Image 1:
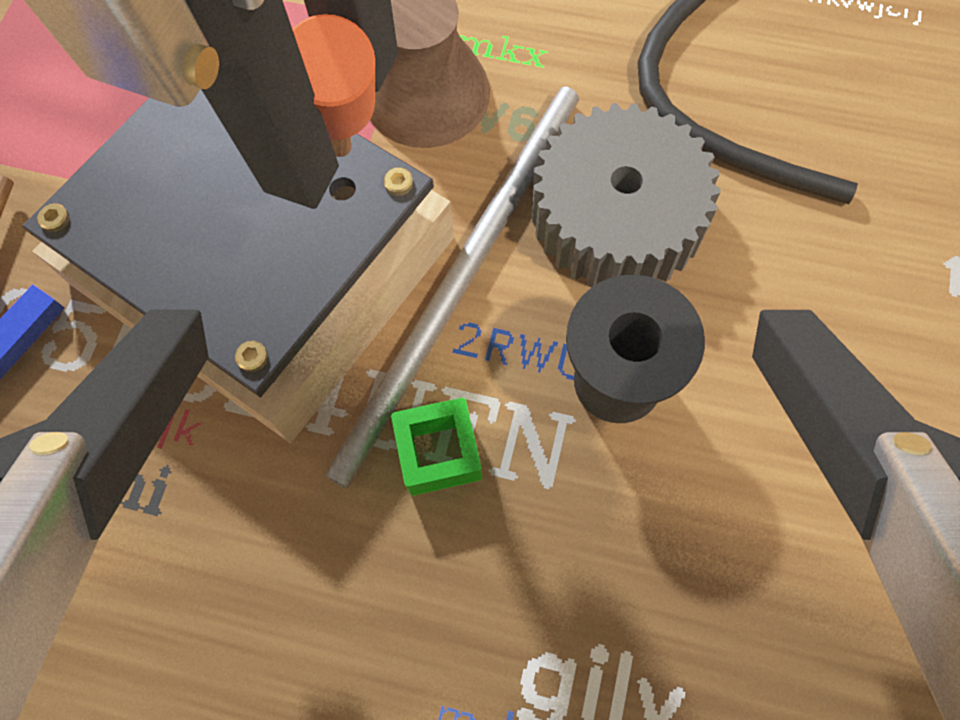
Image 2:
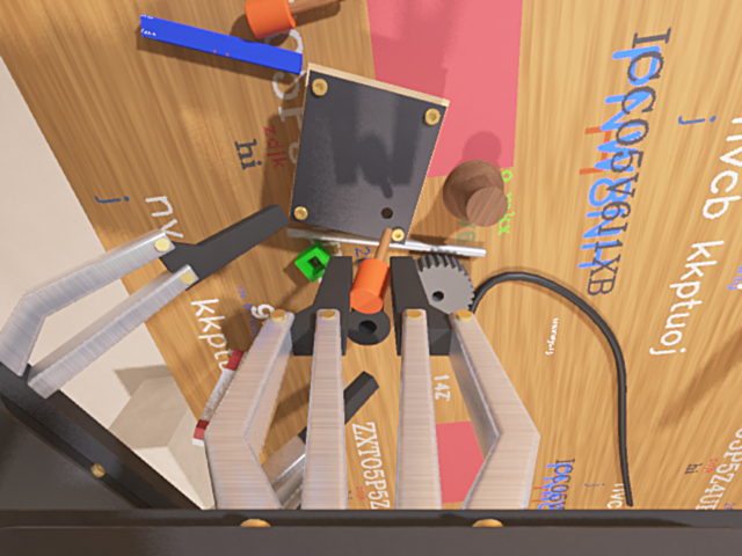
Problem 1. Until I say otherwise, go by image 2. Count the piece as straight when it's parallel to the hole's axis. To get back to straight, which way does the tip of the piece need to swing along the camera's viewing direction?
Away from the camera
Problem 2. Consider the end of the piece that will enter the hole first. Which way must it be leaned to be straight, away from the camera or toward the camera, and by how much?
Away from the camera, 13°
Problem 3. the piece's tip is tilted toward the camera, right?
yes
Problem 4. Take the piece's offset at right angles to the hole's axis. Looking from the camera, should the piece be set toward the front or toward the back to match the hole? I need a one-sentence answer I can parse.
It should be set toward the front.
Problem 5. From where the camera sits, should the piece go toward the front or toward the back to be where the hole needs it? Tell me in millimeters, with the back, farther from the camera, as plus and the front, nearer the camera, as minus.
-3.1 mm
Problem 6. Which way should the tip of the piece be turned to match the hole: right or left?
Left
